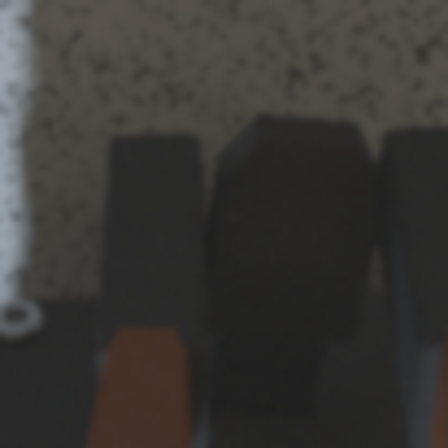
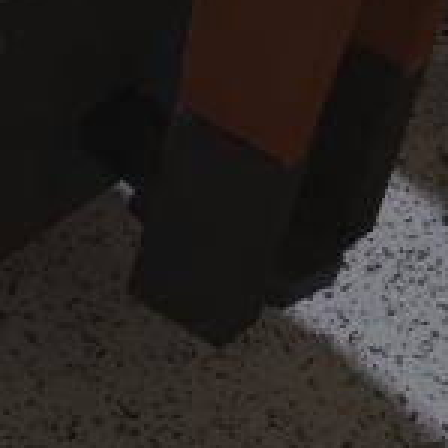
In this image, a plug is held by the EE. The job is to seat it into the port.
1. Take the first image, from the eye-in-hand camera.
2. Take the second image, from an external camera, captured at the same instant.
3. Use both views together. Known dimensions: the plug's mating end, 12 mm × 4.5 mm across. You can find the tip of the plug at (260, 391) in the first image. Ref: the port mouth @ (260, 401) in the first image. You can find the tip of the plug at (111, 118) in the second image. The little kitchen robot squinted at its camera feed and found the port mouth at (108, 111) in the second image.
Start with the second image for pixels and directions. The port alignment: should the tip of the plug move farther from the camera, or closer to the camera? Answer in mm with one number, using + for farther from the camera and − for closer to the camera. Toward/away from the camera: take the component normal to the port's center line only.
-0.5
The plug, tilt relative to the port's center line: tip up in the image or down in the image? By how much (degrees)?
6° up
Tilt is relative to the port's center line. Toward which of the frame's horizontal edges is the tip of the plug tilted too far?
Toward the top edge
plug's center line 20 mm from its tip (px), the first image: (284, 259)
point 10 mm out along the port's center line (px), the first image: (264, 340)
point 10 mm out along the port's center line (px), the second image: (166, 148)
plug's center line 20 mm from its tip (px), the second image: (218, 205)
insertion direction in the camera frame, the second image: [-0.69, -0.52, 0.50]
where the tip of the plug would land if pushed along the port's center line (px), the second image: (107, 115)
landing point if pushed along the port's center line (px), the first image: (259, 396)
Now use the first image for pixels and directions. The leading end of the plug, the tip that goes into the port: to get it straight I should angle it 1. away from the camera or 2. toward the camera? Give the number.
1
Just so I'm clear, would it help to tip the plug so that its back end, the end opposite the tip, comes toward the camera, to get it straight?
Yes
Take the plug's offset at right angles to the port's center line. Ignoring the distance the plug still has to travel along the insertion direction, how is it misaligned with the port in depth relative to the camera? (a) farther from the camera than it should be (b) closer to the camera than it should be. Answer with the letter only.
a
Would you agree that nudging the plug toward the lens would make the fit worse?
No
